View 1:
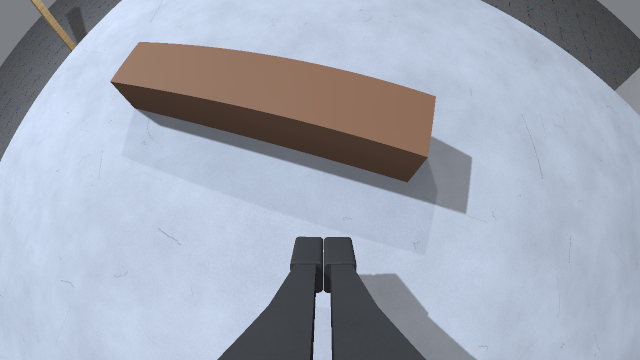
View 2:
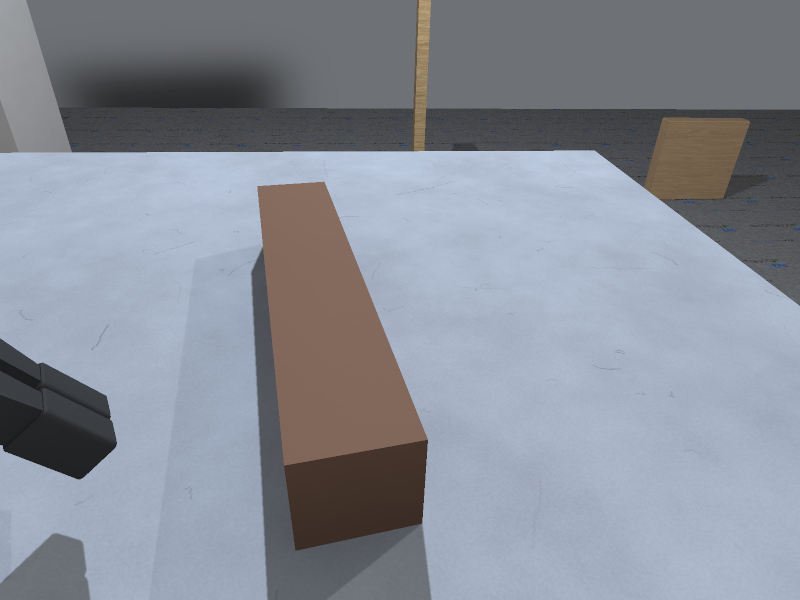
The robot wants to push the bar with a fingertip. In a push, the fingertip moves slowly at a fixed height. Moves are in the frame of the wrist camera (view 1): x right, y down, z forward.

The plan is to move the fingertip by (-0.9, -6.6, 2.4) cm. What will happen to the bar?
It slides, and turns counterclockwise by about 15° (seen from above).

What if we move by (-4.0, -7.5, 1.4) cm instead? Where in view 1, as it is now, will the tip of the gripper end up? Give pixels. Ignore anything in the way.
(237, 78)
